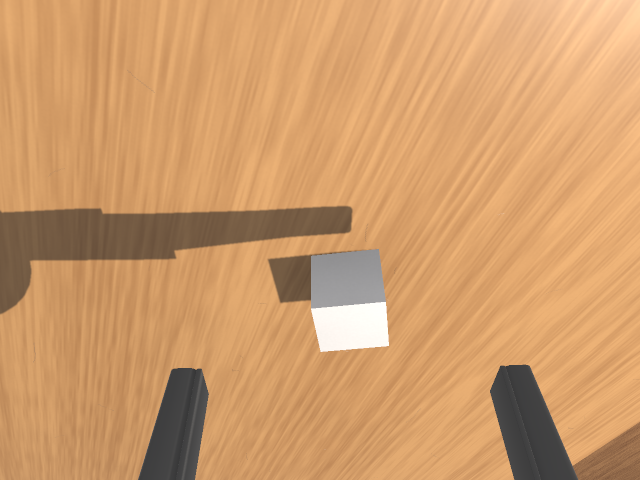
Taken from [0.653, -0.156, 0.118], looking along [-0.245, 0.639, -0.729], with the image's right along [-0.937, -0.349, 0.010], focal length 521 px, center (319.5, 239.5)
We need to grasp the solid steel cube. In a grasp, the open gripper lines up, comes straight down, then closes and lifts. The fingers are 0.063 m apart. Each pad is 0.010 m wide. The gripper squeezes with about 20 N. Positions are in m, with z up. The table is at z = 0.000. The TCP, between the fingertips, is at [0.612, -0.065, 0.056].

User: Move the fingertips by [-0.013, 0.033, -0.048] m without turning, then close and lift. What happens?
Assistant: It's held firmly, and lifts cleanly.

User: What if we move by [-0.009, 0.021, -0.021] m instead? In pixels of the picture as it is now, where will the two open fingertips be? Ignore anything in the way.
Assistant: [234, 358] and [461, 356]

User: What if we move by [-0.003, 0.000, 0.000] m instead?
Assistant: [218, 383] and [505, 380]
